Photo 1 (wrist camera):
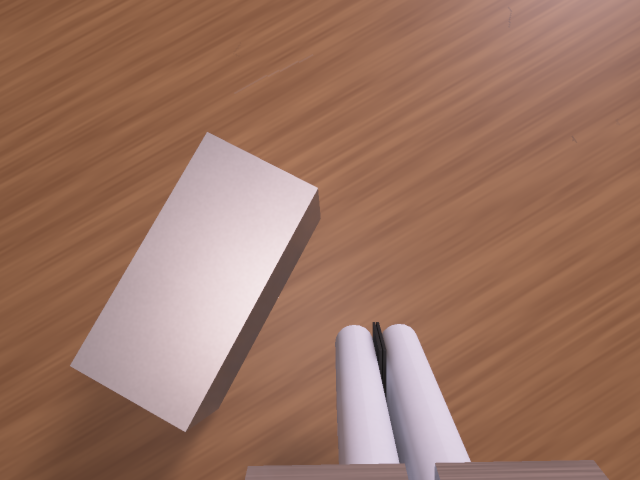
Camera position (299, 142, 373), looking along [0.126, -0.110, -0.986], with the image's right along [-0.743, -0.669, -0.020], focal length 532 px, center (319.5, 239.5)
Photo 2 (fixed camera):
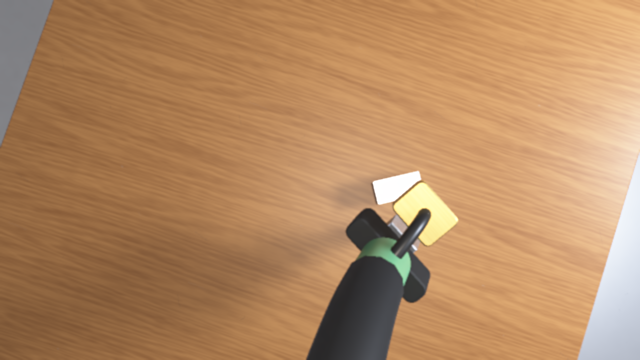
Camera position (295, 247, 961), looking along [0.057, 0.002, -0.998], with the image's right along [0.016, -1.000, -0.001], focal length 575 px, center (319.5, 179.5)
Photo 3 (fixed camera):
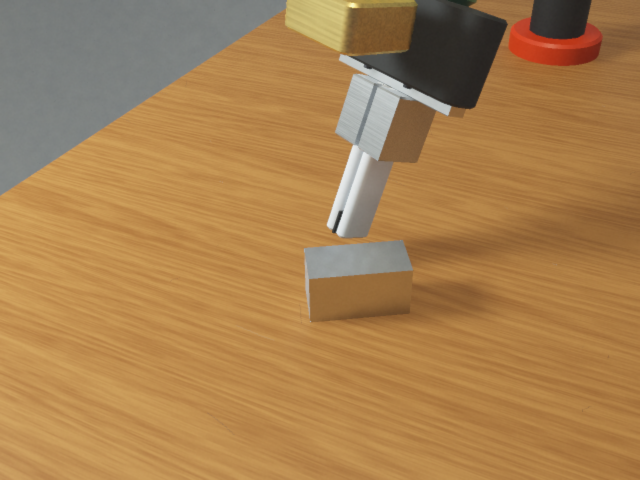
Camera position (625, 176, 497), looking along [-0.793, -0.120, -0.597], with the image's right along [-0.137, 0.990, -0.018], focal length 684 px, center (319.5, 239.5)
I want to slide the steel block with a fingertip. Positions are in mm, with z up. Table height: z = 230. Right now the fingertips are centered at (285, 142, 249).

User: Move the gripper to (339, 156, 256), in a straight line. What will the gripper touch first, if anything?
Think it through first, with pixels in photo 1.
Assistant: Path of the gripper's tip: (375, 370) to (153, 254)
Height above the table: 19 mm to 26 mm
After 19 mm, a finger hits the steel block at (262, 293).
Answer: The steel block

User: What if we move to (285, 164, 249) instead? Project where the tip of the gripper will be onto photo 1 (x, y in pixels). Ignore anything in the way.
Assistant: (309, 446)
